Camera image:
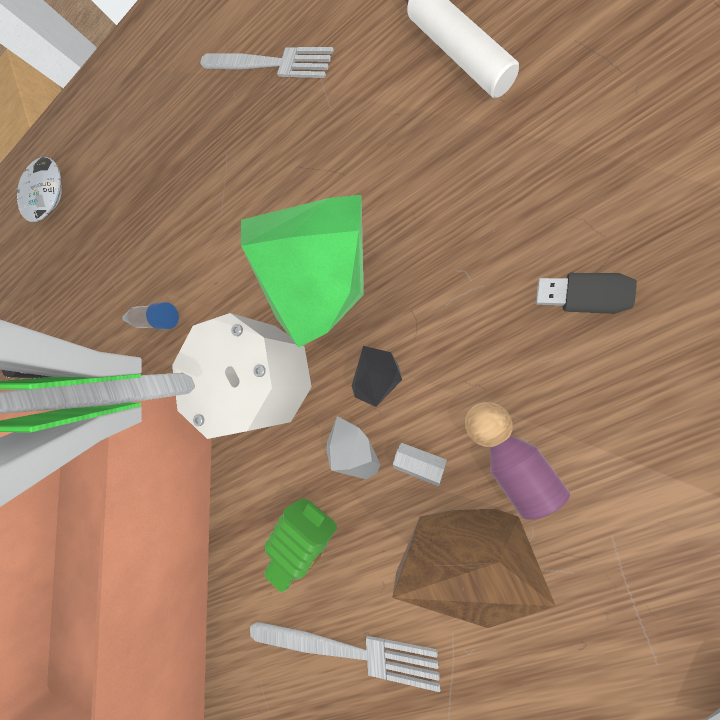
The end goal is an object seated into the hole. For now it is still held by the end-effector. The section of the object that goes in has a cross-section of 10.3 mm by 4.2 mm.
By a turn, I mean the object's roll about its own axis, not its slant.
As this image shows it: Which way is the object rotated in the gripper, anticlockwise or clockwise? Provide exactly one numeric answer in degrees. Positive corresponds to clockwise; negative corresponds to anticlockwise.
-26
